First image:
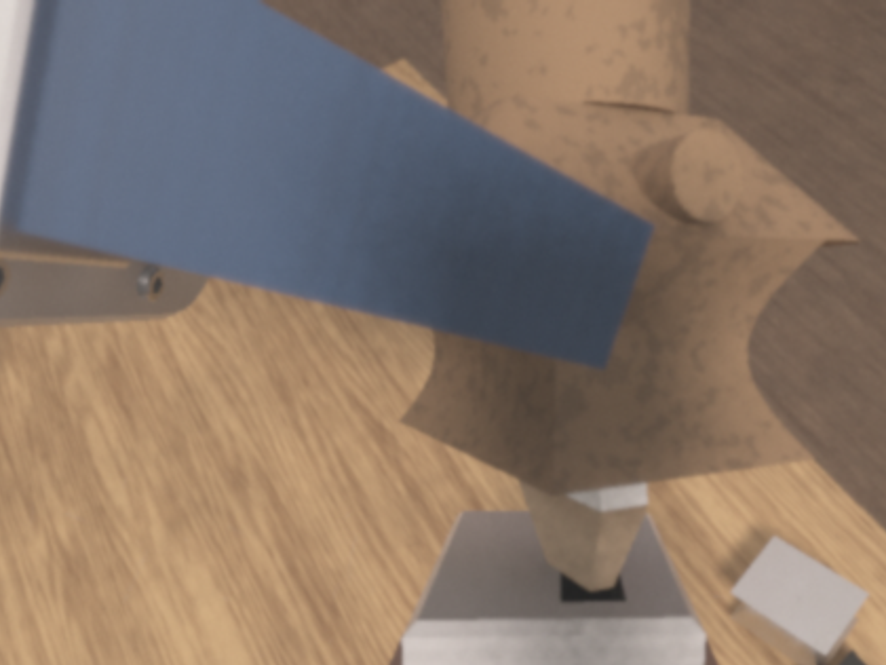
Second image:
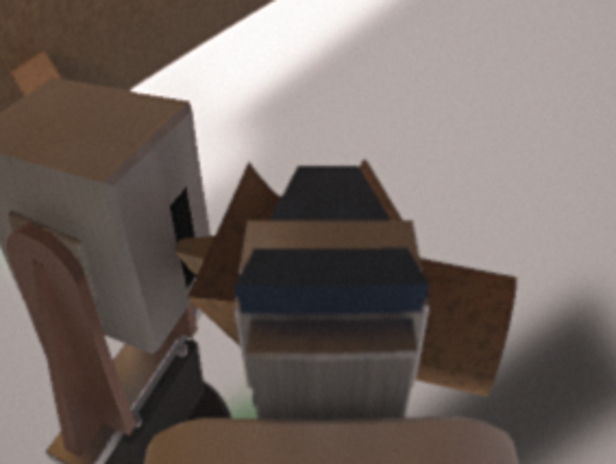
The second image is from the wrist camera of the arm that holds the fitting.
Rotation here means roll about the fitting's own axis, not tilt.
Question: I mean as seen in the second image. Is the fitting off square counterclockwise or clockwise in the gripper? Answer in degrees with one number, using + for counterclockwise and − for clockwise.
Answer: 25

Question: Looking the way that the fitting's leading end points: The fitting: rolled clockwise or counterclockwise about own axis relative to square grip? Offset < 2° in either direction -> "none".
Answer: counterclockwise

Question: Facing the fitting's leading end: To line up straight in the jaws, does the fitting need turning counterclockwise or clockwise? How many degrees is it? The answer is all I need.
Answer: 25° counterclockwise

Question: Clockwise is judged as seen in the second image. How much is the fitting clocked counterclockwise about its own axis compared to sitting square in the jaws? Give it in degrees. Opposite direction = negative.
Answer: 25
